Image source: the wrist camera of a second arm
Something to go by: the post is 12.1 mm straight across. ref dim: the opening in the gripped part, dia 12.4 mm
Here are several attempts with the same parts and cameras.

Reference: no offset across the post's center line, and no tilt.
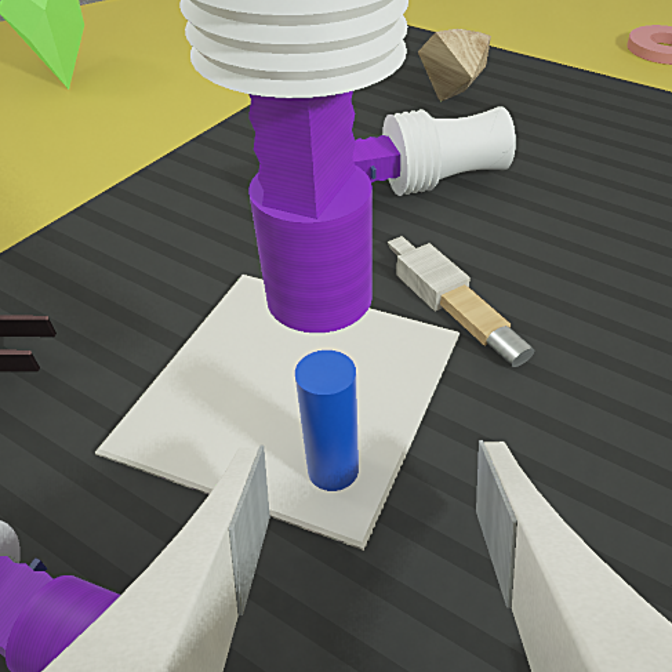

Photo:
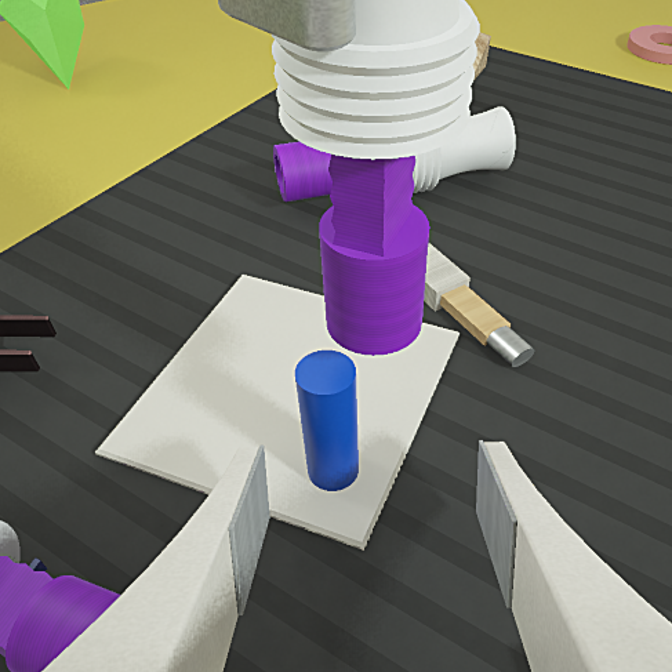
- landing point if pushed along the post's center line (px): (374, 356)
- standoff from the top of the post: 9.1 mm

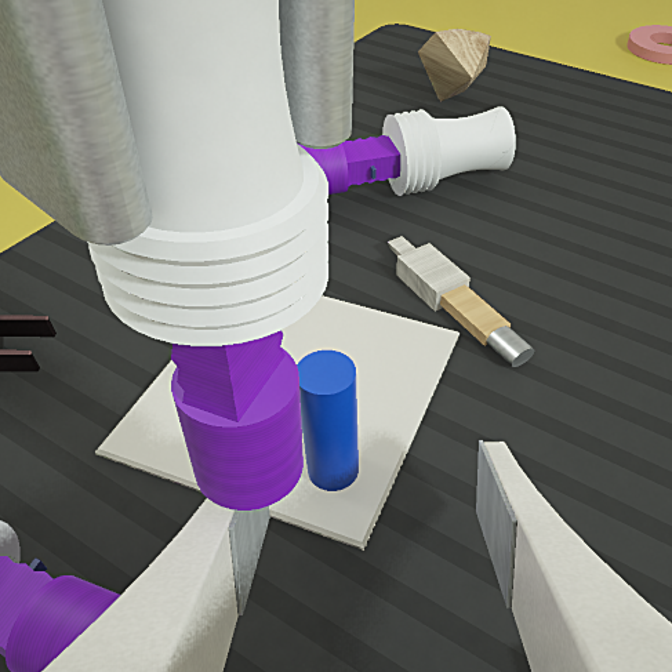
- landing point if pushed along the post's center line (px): (251, 472)
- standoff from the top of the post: 2.0 mm
